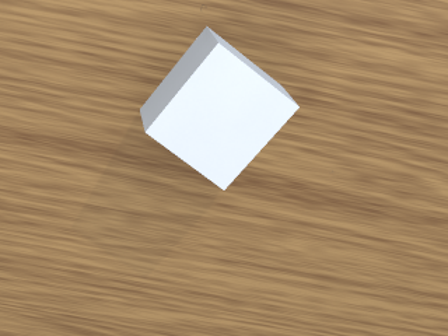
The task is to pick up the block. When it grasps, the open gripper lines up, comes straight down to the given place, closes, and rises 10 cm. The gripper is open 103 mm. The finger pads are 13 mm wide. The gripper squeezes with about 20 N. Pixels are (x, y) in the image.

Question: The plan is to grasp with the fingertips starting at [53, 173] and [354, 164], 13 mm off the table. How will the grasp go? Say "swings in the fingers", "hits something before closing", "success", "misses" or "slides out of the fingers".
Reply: slides out of the fingers
